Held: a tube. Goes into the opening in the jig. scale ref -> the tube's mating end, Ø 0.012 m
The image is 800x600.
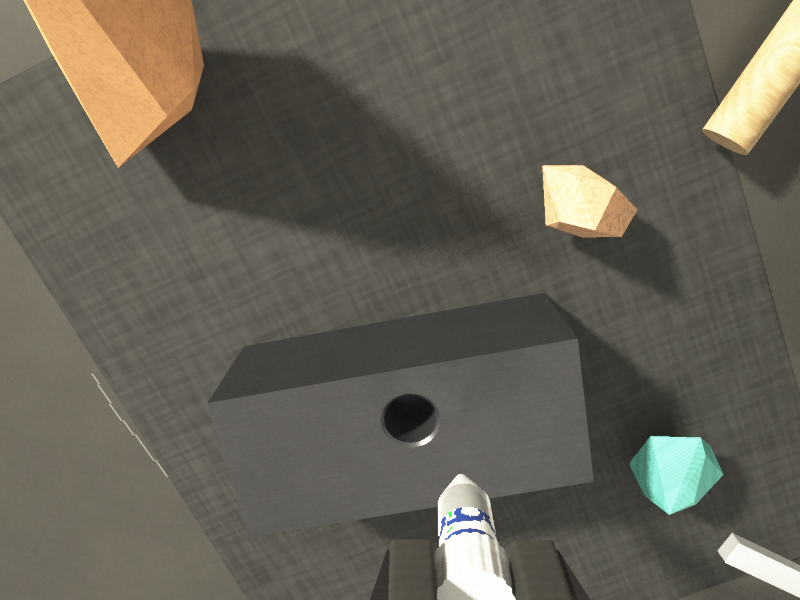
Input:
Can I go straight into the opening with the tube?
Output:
Not yet. Move the tube 11.6 mm to the left and 7.5 mm nearer to the camera. Then push it straight in.
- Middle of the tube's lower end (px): x=461, y=479
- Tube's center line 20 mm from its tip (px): x=466, y=532
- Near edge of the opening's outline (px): x=408, y=396
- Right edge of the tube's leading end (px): x=467, y=478
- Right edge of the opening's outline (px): x=437, y=418
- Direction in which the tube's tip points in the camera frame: [0.03, -0.29, 0.96]
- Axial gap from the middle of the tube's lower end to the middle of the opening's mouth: 17.8 mm
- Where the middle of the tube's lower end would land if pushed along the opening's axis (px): x=455, y=441
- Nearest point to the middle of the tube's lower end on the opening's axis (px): x=411, y=456
